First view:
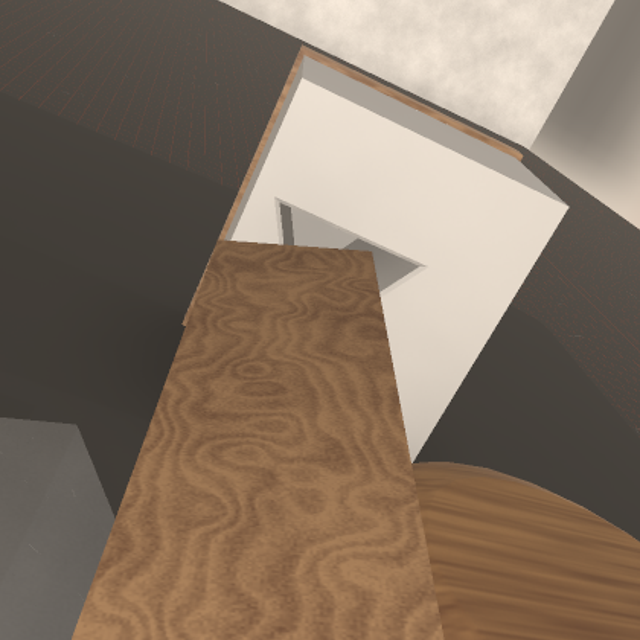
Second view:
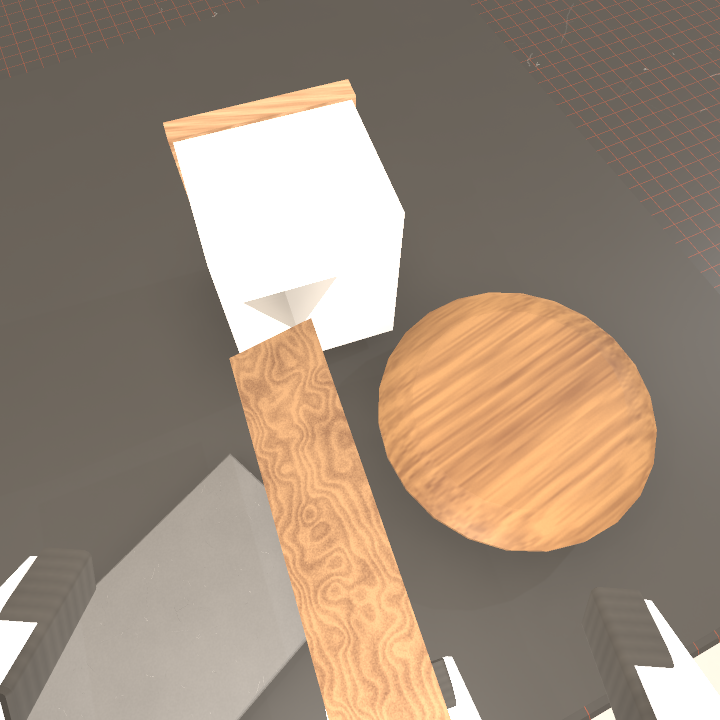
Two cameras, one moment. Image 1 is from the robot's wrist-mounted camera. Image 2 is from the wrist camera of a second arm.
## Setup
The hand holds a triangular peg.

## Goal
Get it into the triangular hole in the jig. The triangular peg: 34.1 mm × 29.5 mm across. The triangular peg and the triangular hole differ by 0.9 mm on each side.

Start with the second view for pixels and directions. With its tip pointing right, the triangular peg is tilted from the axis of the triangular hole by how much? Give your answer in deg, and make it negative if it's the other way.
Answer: 0

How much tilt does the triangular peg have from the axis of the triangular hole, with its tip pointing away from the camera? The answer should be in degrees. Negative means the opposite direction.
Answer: -1

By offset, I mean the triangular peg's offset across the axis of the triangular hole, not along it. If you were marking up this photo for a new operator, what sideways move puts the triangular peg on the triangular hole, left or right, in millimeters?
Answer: Right, 9.3 mm

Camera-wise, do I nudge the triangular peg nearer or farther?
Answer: nearer

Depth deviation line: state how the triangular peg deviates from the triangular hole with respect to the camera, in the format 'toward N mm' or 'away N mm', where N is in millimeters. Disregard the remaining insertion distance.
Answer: away 1.5 mm

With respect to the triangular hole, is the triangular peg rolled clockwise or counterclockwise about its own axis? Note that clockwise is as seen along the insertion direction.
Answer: counterclockwise
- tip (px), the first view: (291, 287)
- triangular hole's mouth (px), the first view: (331, 275)
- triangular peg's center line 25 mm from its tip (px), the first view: (288, 330)
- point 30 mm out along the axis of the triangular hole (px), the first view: (333, 321)
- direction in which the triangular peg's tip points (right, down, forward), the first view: [0.04, -0.44, 0.90]
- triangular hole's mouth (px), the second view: (293, 305)
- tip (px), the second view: (281, 347)
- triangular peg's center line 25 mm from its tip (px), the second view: (300, 406)
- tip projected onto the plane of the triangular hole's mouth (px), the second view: (271, 315)
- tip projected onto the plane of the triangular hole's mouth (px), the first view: (293, 267)

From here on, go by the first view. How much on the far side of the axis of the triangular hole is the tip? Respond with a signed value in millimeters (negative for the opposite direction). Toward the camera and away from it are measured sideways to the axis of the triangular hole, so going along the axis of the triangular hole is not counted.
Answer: -2.0
